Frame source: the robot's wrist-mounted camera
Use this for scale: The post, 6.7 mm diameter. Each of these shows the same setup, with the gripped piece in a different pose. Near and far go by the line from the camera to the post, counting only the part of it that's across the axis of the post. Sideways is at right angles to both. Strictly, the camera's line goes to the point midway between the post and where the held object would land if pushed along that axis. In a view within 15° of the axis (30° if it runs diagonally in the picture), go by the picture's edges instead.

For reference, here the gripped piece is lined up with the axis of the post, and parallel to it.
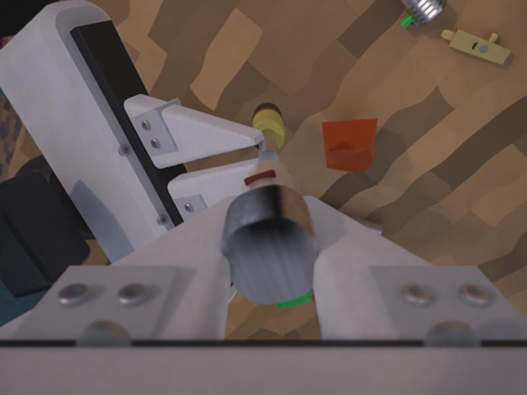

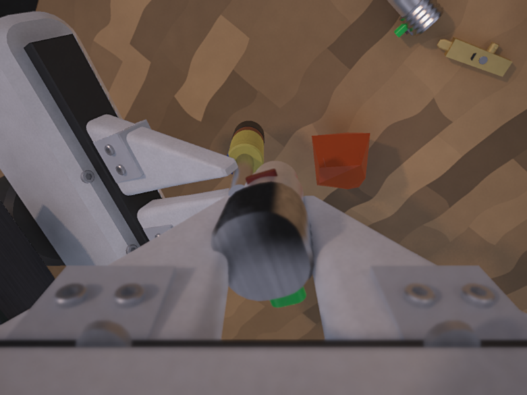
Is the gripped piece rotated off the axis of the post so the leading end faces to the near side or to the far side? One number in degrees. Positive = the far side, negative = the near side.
1
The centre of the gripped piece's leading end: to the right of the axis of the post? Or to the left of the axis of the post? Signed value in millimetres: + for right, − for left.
10.0
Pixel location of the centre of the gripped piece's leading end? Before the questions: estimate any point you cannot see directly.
(275, 182)

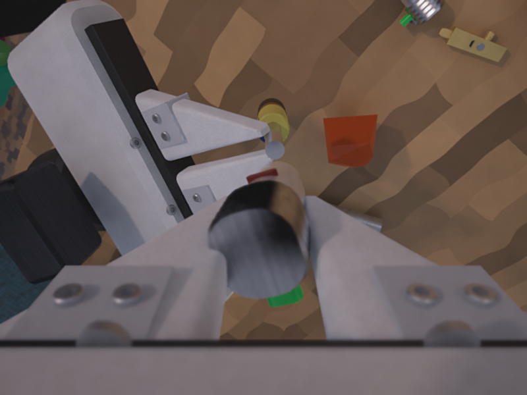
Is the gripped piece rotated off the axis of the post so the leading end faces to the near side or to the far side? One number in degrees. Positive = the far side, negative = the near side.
3
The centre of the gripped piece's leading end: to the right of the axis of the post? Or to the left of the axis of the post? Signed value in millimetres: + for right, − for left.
0.3
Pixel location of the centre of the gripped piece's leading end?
(278, 182)

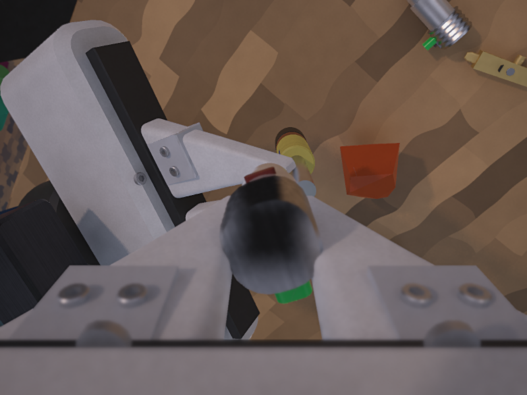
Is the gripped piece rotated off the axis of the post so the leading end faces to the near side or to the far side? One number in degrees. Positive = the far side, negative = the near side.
2
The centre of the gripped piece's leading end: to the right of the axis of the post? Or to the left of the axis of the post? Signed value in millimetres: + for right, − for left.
-9.7
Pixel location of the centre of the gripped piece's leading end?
(269, 184)

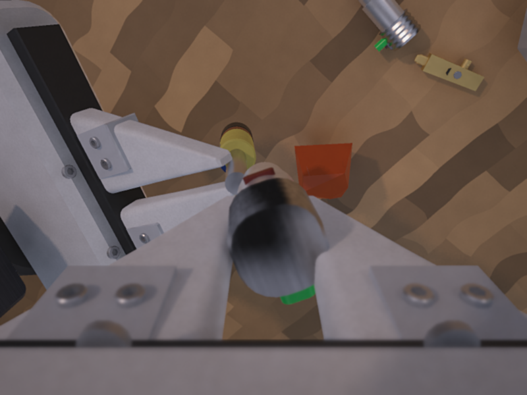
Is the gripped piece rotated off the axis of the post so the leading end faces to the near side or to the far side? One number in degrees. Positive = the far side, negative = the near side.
0
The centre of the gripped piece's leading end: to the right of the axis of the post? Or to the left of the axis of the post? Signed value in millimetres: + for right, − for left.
7.7
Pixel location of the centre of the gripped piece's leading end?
(264, 183)

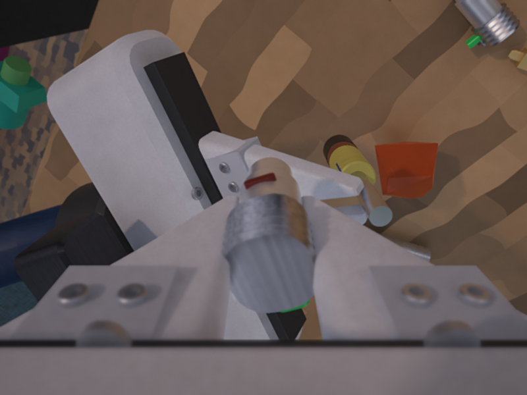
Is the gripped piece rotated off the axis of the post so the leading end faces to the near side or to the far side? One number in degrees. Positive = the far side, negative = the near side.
-5
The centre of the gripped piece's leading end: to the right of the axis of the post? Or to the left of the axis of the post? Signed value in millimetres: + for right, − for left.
-25.3
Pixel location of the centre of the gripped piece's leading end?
(269, 177)

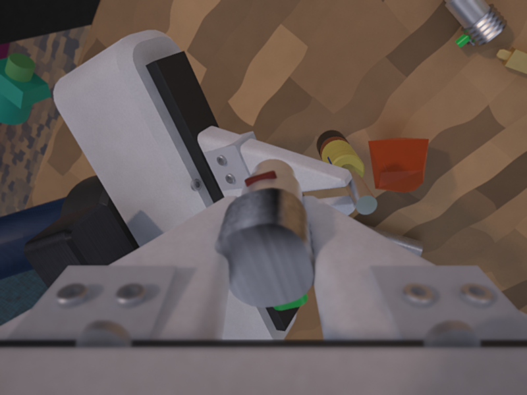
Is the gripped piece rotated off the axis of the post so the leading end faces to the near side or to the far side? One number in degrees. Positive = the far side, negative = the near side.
0
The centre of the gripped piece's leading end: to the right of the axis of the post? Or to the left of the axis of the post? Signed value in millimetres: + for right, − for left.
-23.2
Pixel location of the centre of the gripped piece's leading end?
(273, 179)

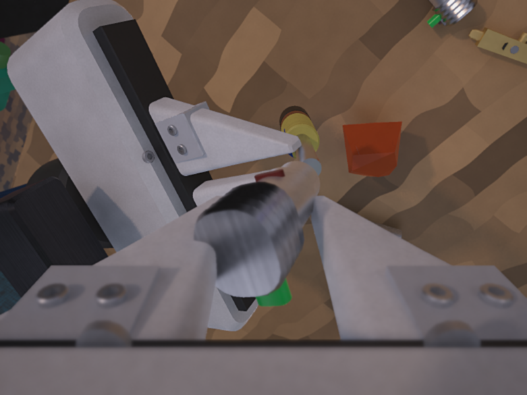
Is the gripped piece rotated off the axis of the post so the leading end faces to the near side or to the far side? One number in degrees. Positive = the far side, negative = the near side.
7
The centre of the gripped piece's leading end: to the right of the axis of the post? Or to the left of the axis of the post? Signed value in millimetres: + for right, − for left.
-4.6
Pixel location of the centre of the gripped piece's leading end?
(297, 182)
